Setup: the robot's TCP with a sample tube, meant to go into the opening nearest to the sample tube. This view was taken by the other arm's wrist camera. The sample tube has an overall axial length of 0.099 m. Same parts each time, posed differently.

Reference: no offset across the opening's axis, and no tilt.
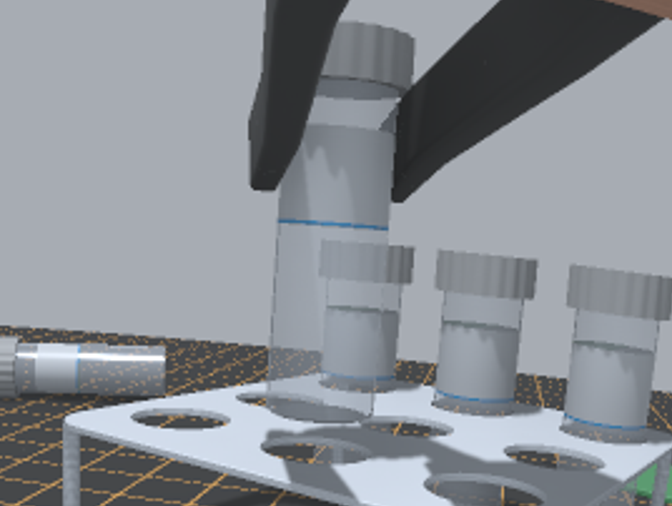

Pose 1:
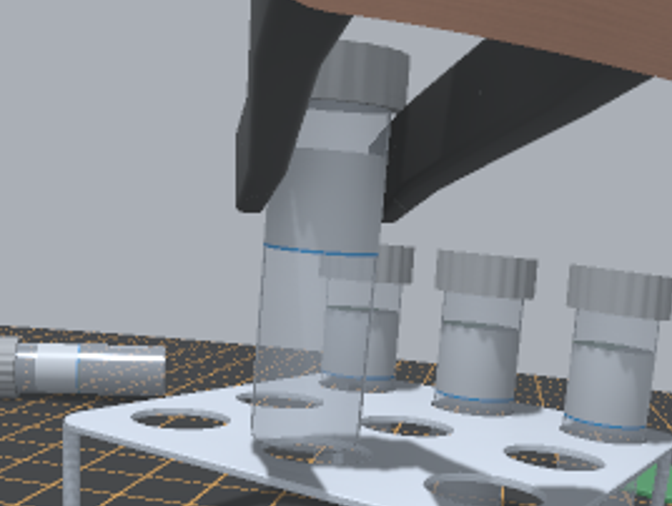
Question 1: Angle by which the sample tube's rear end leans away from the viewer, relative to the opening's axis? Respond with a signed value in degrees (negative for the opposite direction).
-3.5
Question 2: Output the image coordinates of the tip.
(304, 438)
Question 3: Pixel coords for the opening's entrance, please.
(316, 449)
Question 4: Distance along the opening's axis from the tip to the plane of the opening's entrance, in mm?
3.9 mm

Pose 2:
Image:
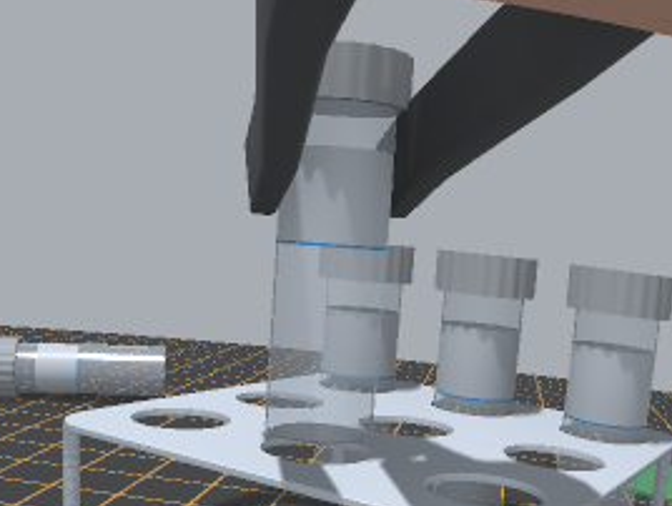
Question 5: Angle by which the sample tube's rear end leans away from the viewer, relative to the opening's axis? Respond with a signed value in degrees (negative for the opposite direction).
0.0
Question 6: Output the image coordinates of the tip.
(318, 433)
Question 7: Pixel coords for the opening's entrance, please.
(316, 449)
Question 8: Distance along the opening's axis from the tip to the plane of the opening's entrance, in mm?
4.7 mm

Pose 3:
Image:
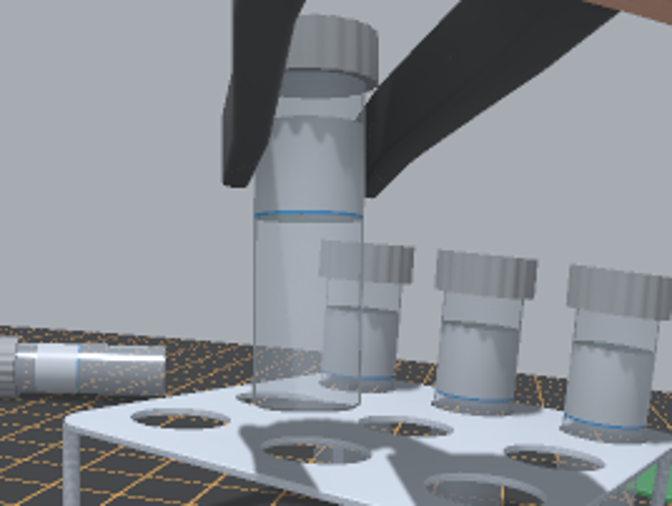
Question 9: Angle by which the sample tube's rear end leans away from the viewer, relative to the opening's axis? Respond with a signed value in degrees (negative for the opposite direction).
4.1
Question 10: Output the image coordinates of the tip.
(306, 406)
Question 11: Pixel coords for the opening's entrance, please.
(316, 449)
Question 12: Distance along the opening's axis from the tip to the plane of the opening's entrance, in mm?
11.7 mm

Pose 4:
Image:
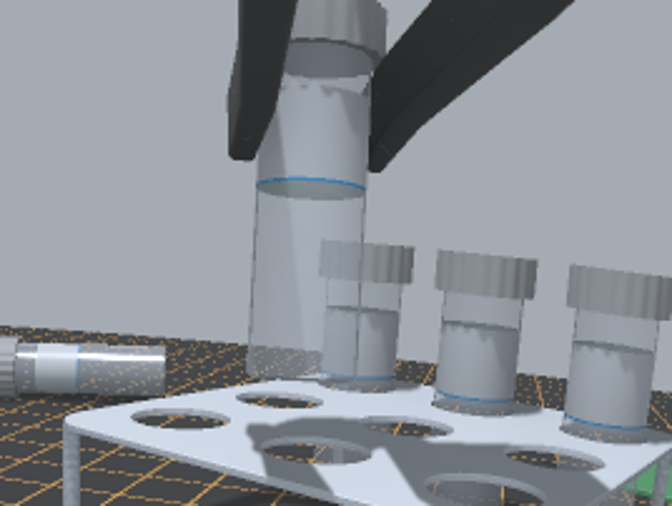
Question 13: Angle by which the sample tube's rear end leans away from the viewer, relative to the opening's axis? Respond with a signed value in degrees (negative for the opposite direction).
7.2
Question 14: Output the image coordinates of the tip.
(301, 379)
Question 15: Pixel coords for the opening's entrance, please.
(316, 449)
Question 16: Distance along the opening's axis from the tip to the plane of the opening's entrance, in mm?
19.3 mm

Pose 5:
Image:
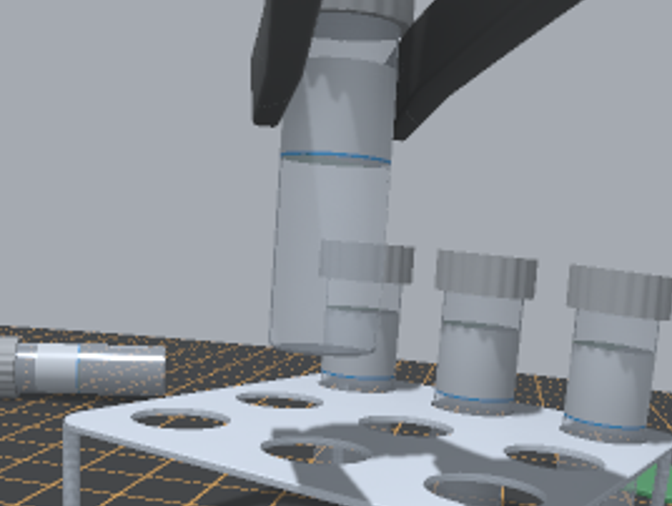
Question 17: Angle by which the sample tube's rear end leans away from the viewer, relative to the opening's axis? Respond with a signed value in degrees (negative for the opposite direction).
0.4
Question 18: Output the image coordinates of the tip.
(322, 349)
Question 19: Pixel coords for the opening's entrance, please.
(316, 449)
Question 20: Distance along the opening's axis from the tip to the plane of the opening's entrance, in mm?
26.9 mm
